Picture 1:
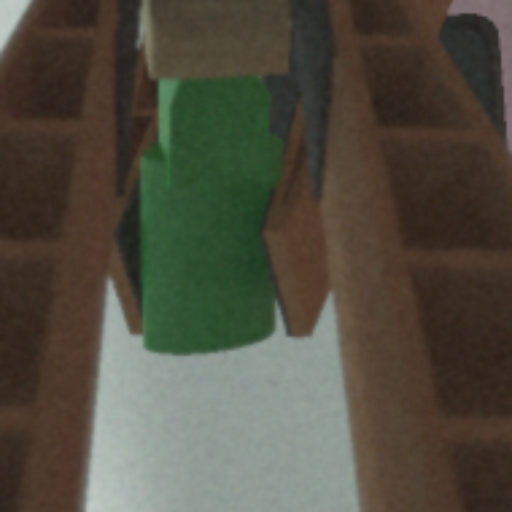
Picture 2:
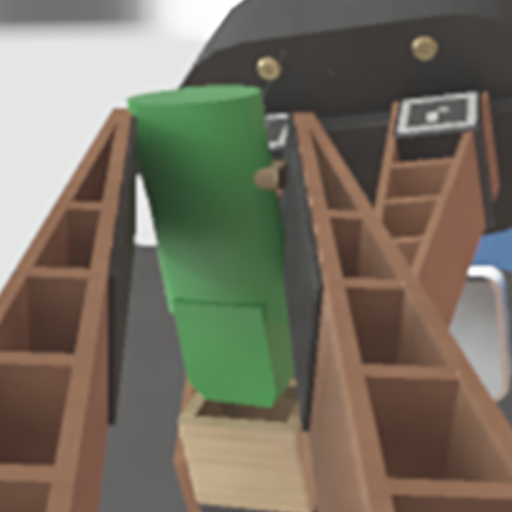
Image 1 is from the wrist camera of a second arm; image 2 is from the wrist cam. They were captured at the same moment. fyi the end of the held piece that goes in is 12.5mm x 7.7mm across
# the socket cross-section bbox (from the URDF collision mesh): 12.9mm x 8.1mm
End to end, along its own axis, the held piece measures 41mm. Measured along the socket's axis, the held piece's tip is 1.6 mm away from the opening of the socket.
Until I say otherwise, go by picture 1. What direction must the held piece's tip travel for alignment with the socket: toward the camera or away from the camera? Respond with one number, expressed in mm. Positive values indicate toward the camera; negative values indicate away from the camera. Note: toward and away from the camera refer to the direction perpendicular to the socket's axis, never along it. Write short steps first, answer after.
Picture 1: tip at (213, 64), socket at (213, 53)
Picture 2: tip at (247, 391), socket at (249, 401)
Let g be the gap along the axis, d the offset away from picture 1's camera, and s the offset to the right in picture 1
s ≈ 0.0 mm
In picture 1 it looks 1.4 mm out along the axis: 0.88 g - 0.48 d = 1.4
In picture 2 it looks 0.1 mm across the axis (right is positive): -0.31 d + 0.95 s = 0.1
Solving: g = 1.4 mm, d = -0.3 mm
Final answer: -0.3

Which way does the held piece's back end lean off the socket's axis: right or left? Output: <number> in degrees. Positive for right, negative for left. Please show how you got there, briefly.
Tip at (213, 64)
30 mm back along its center line: (210, 268)
If it were straight, that would be at (209, 262)
The difference has a component of 1.2 px right
At about 7.55 px/mm, that's 1.2 / 7.55 = 0.2 mm
Its back end leans asin(0.2 / 30) = 0° that way
Final answer: 0

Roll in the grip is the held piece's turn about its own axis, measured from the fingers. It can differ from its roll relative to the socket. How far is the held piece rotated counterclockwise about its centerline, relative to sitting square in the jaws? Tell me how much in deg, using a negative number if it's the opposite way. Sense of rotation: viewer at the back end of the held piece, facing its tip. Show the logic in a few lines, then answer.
Across its tip, its midline runs from (175, 68) to (251, 61)
Square in the fingers, that would run from (176, 59) to (252, 69)
So it's rolled about 28° clockwise
Final answer: -28

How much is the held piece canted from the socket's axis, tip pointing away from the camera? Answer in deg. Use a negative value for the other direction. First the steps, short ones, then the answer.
Tip at (213, 64)
30 mm back along its center line: (210, 268)
If it were straight, that would be at (209, 262)
The difference has a component of 6.2 px toward the camera
At about 4.92 px/mm, that's 6.2 / 4.92 = 1.3 mm
Its back end leans asin(1.3 / 30) = 2° that way, so its tip points away from the camera
Final answer: 2

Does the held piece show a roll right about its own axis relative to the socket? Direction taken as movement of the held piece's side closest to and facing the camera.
Yes
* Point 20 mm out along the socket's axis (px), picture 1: (211, 189)
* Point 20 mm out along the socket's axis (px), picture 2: (220, 267)
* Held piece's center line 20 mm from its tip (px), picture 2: (221, 253)
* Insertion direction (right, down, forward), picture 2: [0.20, 0.92, 0.34]
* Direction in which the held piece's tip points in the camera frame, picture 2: [0.19, 0.93, 0.30]
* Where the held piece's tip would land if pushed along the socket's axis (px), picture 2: (249, 401)
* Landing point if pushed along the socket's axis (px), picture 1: (214, 53)

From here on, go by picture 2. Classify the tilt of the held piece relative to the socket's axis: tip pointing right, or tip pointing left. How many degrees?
Left, 1 degree
